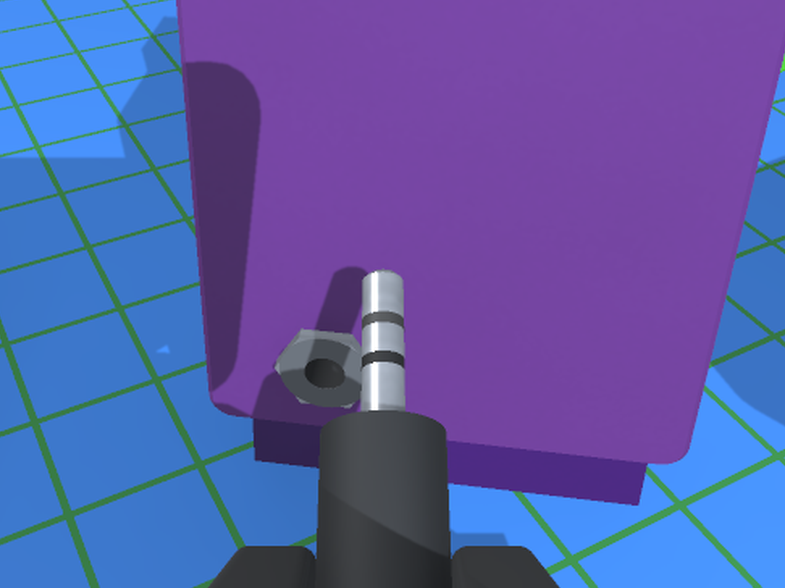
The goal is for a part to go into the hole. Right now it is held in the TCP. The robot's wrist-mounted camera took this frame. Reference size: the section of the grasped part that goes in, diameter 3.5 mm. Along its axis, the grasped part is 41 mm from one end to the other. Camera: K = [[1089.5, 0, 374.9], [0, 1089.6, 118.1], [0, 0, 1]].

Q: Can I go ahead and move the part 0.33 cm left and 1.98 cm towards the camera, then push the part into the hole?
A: Not yet. That move goes the wrong way. Tilt the part's rear end 10.5° left and 20.6° towards the camera, pivoting on its leading end. Move the part 0.33 cm left and 1.98 cm away from the camera. Then guide it straight in.
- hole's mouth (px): [324, 373]
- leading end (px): [382, 276]
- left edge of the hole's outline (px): [304, 369]
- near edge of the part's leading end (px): [385, 269]
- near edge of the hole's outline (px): [327, 358]
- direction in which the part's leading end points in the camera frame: [0.00, -0.80, 0.60]
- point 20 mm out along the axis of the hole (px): [285, 539]
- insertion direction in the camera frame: [0.13, -0.51, 0.85]
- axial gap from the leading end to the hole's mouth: 0.69 cm
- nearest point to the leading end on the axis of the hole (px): [312, 424]
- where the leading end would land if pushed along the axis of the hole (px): [392, 228]
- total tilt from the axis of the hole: 23.0°
